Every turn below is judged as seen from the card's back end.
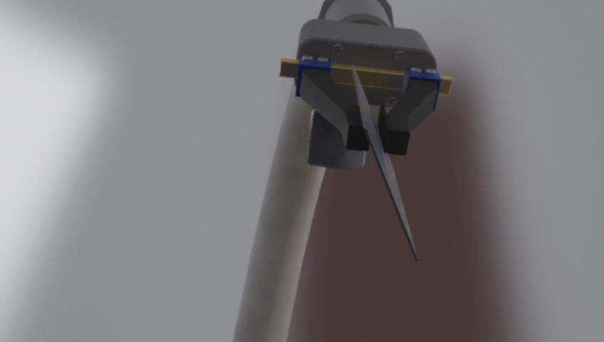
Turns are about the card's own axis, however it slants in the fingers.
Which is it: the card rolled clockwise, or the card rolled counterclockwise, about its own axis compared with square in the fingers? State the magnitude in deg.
Clockwise, 28°
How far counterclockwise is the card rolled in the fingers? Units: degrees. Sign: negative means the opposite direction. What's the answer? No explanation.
-28
